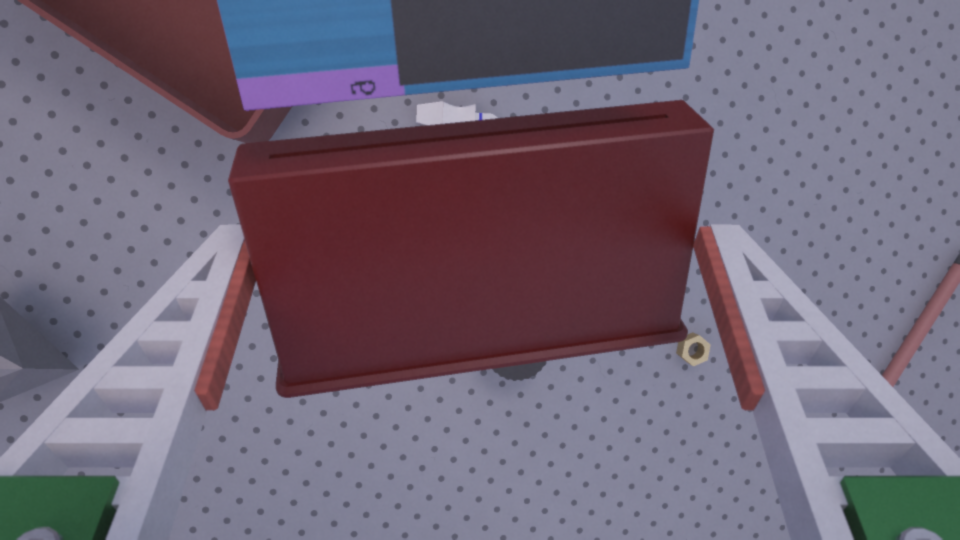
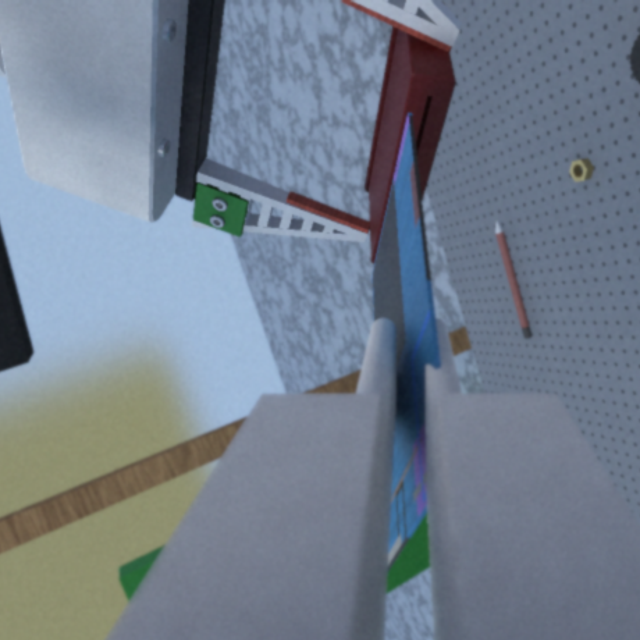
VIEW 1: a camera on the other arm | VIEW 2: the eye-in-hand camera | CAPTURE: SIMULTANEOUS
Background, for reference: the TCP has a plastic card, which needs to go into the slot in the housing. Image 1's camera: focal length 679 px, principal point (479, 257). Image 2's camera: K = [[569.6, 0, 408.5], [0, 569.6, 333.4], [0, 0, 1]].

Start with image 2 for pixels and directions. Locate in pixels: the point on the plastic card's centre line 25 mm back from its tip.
(393, 274)
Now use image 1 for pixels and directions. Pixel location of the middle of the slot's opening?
(475, 135)
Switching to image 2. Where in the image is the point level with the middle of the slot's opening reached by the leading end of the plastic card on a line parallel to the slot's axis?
(387, 182)
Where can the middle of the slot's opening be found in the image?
(407, 186)
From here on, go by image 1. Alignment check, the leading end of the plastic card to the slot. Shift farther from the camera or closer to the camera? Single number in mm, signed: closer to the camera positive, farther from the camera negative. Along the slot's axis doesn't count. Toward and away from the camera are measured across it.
-5.6
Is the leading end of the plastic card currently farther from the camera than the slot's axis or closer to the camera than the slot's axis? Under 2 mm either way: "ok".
Closer
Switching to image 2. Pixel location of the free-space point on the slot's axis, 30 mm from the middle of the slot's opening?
(415, 266)
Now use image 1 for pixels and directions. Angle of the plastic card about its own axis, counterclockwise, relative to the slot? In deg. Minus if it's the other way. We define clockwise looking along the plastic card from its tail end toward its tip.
0.0
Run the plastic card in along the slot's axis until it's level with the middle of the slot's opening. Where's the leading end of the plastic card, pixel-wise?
(477, 154)
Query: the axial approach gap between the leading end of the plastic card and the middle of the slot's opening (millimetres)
8.8
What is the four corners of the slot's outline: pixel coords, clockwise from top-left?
(278, 153), (658, 114), (662, 118), (277, 158)
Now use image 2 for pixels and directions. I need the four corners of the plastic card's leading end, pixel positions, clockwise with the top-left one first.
(406, 117), (410, 117), (375, 270), (372, 270)
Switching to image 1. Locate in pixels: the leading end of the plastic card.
(474, 88)
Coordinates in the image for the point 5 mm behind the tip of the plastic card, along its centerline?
(473, 46)
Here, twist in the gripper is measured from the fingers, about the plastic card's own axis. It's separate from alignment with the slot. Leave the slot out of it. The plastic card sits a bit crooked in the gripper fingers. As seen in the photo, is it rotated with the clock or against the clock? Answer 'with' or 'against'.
with
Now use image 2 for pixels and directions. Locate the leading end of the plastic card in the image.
(389, 204)
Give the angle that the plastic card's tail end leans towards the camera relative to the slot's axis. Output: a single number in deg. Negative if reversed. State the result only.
0.0
